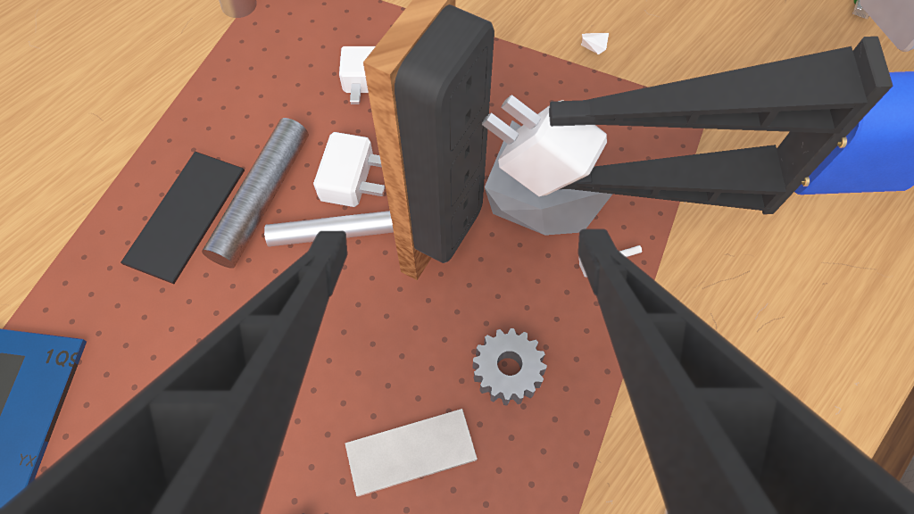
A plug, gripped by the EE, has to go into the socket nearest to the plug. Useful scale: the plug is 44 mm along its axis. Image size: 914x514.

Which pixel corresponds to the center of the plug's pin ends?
(495, 109)
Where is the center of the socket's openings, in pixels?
(468, 100)
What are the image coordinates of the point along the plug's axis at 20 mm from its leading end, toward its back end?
(532, 137)
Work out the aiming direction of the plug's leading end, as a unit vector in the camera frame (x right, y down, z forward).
[-0.80, -0.56, -0.21]
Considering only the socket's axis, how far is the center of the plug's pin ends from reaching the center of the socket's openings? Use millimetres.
12.1 mm
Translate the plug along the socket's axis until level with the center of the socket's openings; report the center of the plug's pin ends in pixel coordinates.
(470, 98)
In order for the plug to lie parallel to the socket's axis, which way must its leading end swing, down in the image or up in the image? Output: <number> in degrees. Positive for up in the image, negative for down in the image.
-12
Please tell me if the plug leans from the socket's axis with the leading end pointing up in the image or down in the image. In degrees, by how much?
12° up
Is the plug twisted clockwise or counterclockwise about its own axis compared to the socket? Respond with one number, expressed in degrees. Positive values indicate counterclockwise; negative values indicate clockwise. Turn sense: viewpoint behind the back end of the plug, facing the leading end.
+5
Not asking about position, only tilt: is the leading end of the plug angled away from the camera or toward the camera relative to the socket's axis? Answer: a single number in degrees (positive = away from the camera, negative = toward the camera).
-22
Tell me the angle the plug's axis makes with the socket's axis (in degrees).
25
